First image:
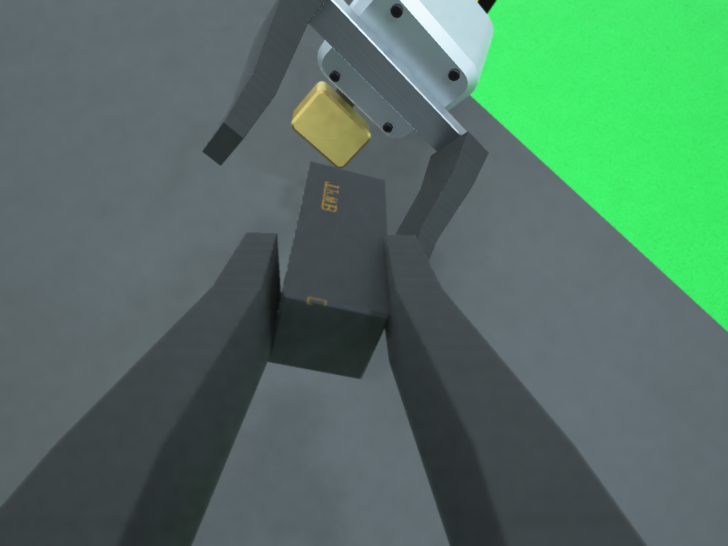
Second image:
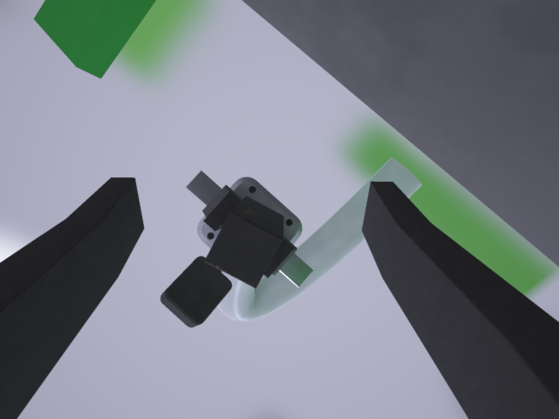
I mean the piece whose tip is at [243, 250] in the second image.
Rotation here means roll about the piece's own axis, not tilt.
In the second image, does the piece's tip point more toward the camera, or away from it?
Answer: toward
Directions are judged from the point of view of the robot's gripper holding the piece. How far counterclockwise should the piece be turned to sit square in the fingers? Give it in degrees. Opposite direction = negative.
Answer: 13
